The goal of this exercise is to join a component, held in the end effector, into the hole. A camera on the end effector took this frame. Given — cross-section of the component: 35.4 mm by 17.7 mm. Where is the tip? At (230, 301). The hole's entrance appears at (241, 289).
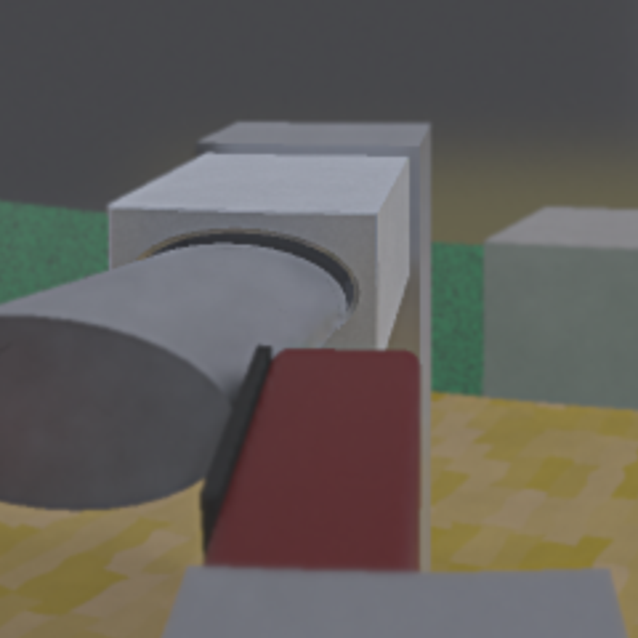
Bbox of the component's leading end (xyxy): [120, 243, 344, 358]
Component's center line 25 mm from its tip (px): (194, 323)
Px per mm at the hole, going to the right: 6.2
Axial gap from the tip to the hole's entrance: 8.5 mm
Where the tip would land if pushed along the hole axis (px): (241, 289)
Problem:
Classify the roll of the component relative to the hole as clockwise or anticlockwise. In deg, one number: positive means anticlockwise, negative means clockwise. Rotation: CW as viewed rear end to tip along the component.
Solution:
0
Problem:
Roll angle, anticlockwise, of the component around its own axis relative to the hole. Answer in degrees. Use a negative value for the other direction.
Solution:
0
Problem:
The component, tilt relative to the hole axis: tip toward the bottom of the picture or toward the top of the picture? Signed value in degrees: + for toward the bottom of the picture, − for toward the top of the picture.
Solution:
6
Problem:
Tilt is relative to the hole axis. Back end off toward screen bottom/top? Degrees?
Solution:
Toward screen top, 6°
